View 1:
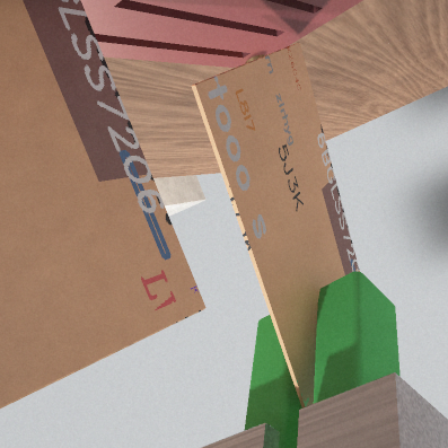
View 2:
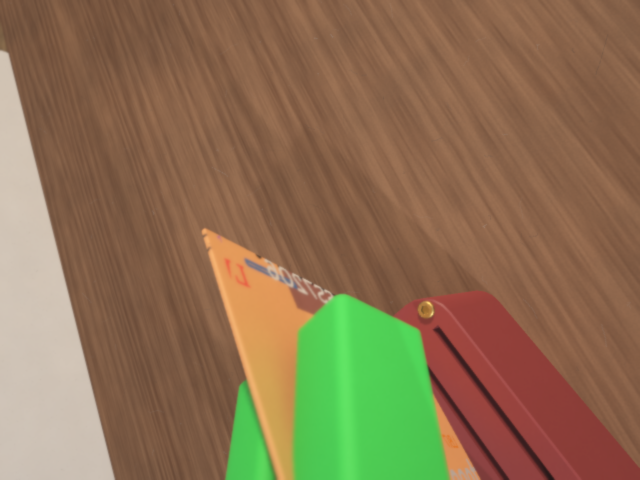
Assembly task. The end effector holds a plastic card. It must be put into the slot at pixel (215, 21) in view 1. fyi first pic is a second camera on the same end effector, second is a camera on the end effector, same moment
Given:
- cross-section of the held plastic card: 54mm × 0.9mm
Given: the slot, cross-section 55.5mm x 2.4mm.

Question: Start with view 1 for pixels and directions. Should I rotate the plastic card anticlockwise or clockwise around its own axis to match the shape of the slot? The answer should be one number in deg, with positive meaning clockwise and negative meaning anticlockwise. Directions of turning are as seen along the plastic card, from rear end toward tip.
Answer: -2

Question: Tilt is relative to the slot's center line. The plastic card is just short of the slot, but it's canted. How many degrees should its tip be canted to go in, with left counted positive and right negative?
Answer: +4°

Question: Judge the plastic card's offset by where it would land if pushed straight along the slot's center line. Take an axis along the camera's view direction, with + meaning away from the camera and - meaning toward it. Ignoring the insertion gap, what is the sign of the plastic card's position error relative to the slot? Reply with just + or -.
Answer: +

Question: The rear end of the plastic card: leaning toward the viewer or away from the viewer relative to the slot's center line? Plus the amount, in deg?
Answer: 17° away

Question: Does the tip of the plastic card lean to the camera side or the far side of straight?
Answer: It leans to the camera side, by 17°.
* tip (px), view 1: (254, 60)
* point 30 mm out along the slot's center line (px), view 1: (268, 163)
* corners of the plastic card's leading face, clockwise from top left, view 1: (194, 83), (294, 43), (297, 42), (198, 82)
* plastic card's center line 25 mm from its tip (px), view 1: (286, 171)
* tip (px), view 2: (436, 403)
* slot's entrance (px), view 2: (466, 425)
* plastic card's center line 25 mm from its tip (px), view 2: (403, 396)
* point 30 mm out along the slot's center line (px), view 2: (428, 460)
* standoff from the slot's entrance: 8 mm
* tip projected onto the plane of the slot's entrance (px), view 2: (445, 397)
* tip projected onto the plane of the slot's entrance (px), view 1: (241, 25)

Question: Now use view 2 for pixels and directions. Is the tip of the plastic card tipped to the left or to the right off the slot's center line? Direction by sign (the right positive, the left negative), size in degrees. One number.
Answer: -1

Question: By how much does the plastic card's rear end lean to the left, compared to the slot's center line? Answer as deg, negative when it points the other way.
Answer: -1

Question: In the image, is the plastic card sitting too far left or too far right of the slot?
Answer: Left

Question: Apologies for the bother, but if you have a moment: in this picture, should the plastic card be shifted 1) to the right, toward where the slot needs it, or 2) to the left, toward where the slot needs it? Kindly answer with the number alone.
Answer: 1
